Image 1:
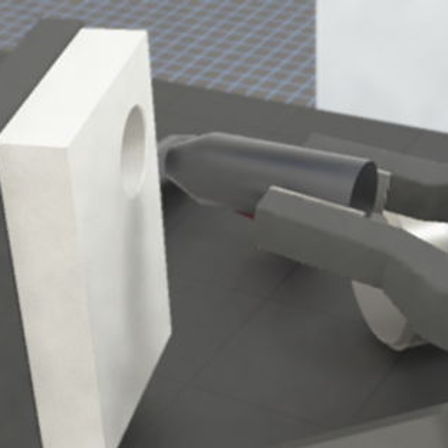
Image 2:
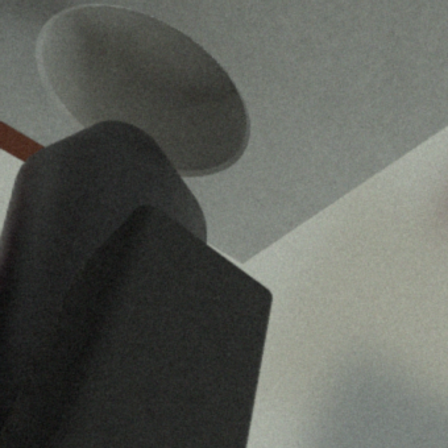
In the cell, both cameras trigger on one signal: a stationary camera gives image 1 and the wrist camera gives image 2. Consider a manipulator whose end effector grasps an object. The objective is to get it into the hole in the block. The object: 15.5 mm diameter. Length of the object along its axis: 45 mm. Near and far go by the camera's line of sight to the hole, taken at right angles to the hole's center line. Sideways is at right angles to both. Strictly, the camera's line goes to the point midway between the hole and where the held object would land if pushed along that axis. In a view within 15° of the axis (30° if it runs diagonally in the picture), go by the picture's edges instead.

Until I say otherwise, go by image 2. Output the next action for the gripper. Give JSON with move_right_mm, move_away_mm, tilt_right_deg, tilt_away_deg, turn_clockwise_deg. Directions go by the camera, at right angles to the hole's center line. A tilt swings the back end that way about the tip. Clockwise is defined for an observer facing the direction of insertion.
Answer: {"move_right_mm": 0.8, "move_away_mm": 1.2, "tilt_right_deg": -4, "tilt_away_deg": 13, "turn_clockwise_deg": 0}
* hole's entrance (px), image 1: x=134, y=151
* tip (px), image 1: x=172, y=161
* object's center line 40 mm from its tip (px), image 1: x=341, y=194
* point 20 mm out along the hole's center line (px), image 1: x=222, y=157
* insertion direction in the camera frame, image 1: [-0.95, -0.12, 0.29]
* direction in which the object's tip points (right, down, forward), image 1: [-0.85, -0.26, 0.46]
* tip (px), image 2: x=124, y=155
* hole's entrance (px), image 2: x=149, y=102
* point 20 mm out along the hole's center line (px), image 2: x=107, y=258
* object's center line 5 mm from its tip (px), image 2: x=120, y=188
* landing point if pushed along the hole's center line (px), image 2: x=142, y=89
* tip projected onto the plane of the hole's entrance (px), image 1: x=134, y=158
